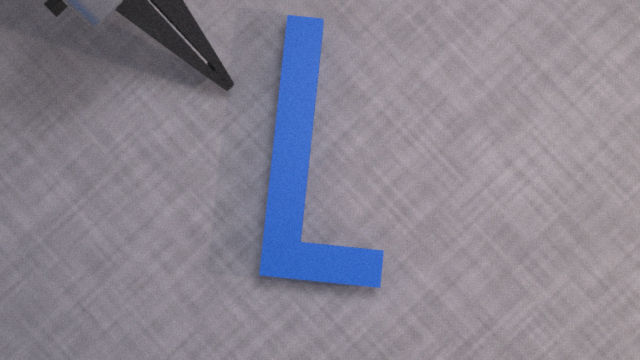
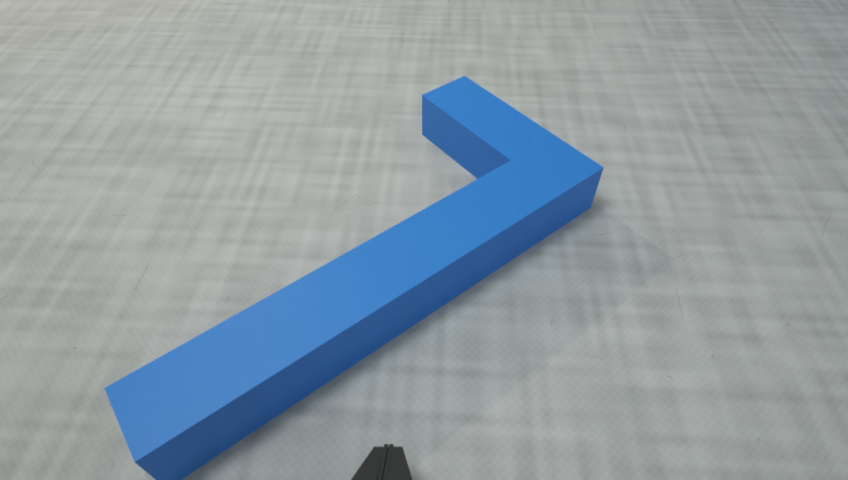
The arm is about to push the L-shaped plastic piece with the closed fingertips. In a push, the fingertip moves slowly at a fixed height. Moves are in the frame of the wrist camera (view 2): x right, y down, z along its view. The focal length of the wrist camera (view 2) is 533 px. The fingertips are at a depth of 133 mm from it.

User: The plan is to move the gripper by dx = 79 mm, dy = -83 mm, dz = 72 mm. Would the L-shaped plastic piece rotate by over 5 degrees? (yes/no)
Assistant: no

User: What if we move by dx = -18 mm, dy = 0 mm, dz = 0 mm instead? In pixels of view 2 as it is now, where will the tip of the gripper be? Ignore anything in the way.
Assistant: [316, 467]

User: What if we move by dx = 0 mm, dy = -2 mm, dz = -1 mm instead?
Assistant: [387, 460]

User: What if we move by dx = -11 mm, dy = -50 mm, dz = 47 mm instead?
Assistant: [364, 260]

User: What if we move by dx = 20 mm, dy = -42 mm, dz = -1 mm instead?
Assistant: [468, 302]
